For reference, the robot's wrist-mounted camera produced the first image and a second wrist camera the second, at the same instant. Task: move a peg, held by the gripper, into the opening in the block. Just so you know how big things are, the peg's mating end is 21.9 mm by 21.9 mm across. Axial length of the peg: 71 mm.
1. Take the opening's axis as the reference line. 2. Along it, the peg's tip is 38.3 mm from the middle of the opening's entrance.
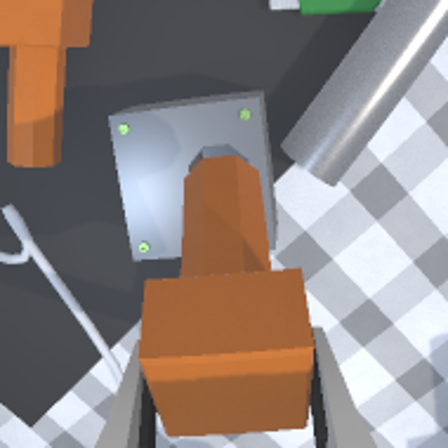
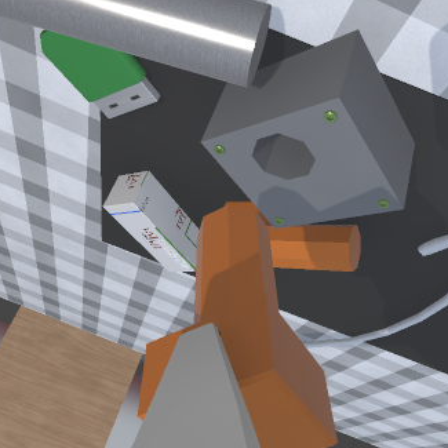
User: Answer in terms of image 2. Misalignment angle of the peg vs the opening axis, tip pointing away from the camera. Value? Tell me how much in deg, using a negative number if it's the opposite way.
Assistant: 22

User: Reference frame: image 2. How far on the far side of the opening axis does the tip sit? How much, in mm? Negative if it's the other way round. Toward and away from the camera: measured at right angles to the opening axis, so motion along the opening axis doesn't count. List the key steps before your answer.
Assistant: Image 2: tip at (232, 233), opening at (282, 157)
Image 1: tip at (223, 186), opening at (219, 175)
Let g be the gap along the axis, d the offset away from image 2's camera, and s the offset to the right in image 2
s ≈ -7.8 mm
In image 2 it looks 28.1 mm out along the axis: 0.75 g + 0.66 d + 0.02 s = 28.1
In image 1 it looks 2.4 mm across the axis (right is positive): -0.99 d - 0.17 s = 2.4
Solving: g = 38.6 mm, d = -1.1 mm
Answer: -1.1
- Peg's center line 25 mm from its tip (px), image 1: (225, 246)
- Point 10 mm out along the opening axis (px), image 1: (216, 181)
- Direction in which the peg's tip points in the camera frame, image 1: [0.00, -0.67, 0.74]
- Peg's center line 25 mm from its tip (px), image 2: (234, 287)
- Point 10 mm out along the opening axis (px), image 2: (276, 178)
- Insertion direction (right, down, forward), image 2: [0.31, -0.83, 0.46]
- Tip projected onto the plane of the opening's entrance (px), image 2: (263, 149)
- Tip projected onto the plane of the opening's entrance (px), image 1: (235, 160)
